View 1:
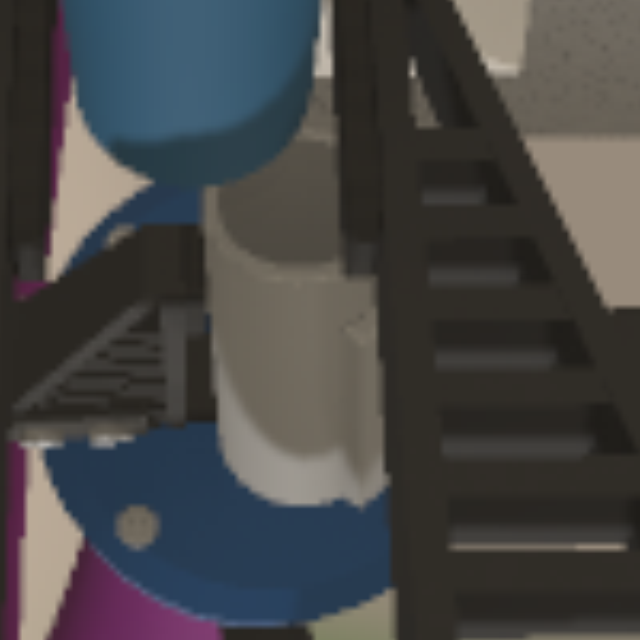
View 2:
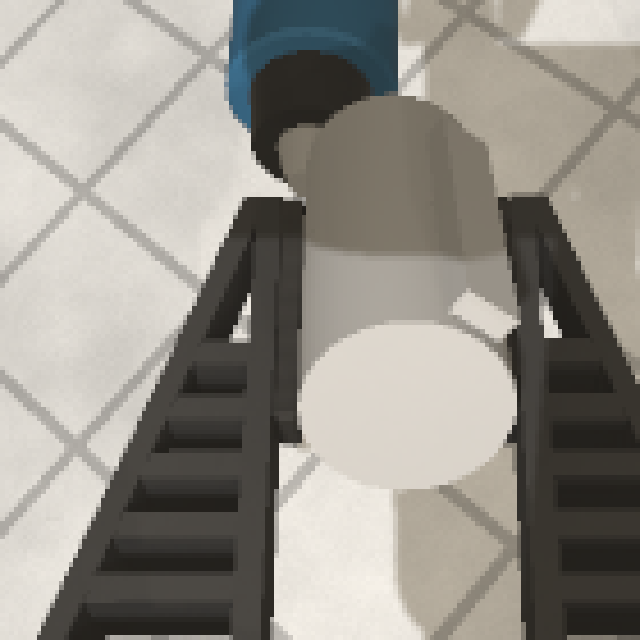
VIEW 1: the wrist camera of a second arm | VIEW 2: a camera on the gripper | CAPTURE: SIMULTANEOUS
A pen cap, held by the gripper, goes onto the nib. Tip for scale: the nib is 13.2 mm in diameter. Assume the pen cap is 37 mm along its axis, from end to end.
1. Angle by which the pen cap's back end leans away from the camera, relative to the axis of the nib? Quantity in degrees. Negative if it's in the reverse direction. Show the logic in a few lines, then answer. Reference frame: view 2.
Leading end at (391, 170)
30 mm back along its center line: (403, 356)
If it were straight, that would be at (392, 432)
The difference has a component of 61.0 px closer to the camera
At about 6.72 px/mm, that's 61.0 / 6.72 = 9.1 mm
Its back end leans asin(9.1 / 30) = 18° that way, so its leading end points farther from the camera
Answer: -18
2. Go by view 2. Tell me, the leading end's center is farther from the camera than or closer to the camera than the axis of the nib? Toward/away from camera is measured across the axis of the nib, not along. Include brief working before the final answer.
View 2: leading end at (391, 170), nib at (307, 184)
View 1: leading end at (298, 200), nib at (194, 141)
Let g be the gap along the axis, d the offset away from view 2's camera, and s the offset to the right in view 2
s ≈ 8.4 mm
In view 2 it looks -1.8 mm out along the axis: 0.74 g + 0.67 d - 0.03 s = -1.8
In view 1 it looks 5.1 mm out along the axis: 0.38 g - 0.92 d - 0.08 s = 5.1
Solving: g = 2.6 mm, d = -5.2 mm
Answer: closer
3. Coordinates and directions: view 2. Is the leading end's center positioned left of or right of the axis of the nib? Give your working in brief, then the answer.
Leading end at (391, 170), nib at (307, 184)
Gap along the axis ≈ 2.6 mm
Pushed straight on, it lands at (391, 151)
Its miss has a component of 83.4 px right
Scale that way ≈ 9.97 px/mm
Offset = 83.4 / 9.97 = 8.4 mm
Answer: right
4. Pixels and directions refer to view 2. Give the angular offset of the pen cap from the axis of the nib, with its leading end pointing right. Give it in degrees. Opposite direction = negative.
-1
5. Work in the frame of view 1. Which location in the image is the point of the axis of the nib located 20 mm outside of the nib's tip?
(194, 223)
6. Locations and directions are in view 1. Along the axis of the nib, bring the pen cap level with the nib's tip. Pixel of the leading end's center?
(300, 189)
